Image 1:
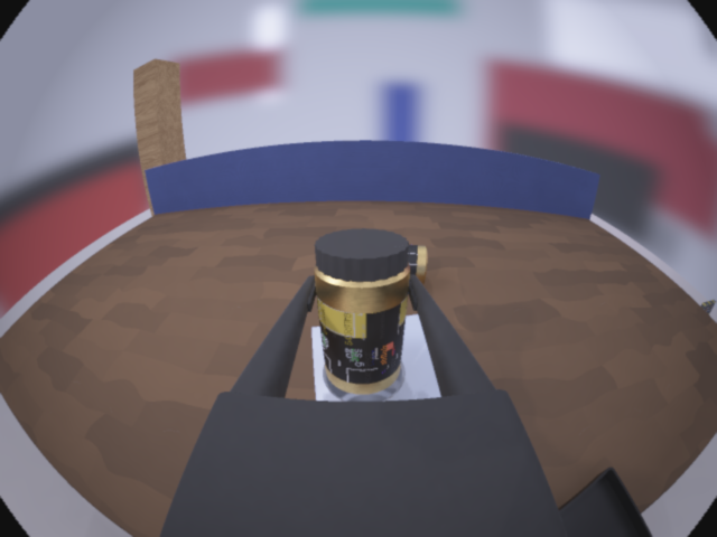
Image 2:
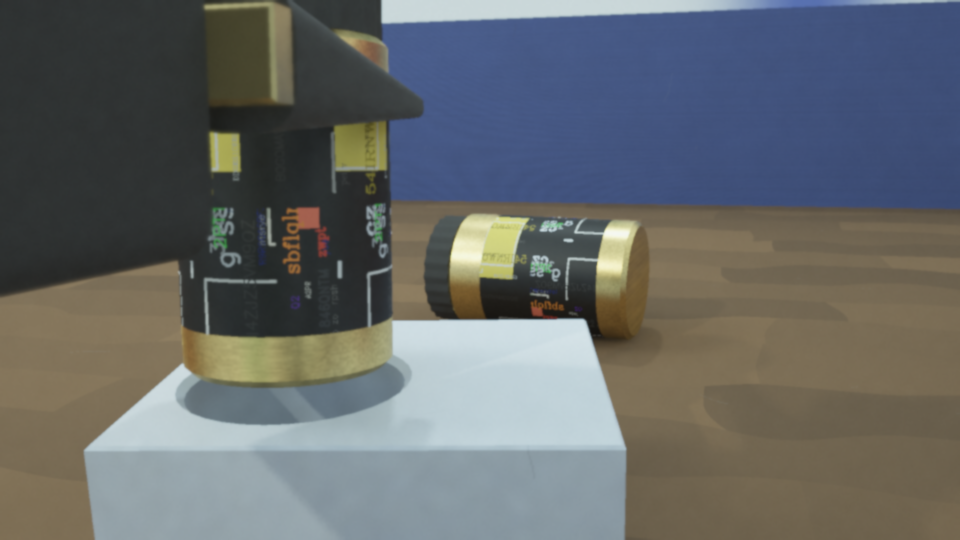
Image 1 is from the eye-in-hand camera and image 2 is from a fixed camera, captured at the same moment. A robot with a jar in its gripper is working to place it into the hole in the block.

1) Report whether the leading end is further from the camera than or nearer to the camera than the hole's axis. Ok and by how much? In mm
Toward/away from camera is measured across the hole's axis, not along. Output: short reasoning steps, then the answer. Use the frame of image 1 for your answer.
Image 1: leading end at (362, 367), hole at (363, 370)
Image 2: leading end at (291, 363), hole at (296, 379)
Let g be the gap along the axis, d the offset away from image 1's camera, and s the offset to the right in image 1
s ≈ -0.9 mm
In image 1 it looks 2.2 mm out along the axis: 0.61 g + 0.79 d = 2.2
In image 2 it looks 4.3 mm out along the axis: 0.94 g + 0.3 d - 0.14 s = 4.3
Solving: g = 4.7 mm, d = -0.9 mm
Answer: nearer, 0.9 mm

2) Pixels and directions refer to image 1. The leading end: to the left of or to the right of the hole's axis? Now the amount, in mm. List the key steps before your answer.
Leading end at (362, 367), hole at (363, 370)
Gap along the axis ≈ 4.7 mm
Pushed straight in, it lands at (362, 371)
Its miss has a component of 1.2 px to the left
Scale that way ≈ 1.36 px/mm
Offset = 1.2 / 1.36 = 0.9 mm
Answer: left, 0.9 mm

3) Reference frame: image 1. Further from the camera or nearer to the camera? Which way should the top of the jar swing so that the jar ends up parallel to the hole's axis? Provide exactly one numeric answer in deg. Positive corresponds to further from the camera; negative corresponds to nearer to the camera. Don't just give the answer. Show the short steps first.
If it were straight, the jar would be seen about 39° from end-on
It's seen about 44° from end-on
Its top leans 44 - 39 = 5° further from the camera, so its leading end points nearer to the camera
Answer: -5
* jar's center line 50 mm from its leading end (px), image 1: (362, 310)
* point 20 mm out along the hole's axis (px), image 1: (364, 353)
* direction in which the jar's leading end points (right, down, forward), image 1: [0.01, 0.91, 0.41]
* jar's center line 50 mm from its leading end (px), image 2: (285, 171)
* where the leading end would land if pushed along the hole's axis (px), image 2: (292, 380)
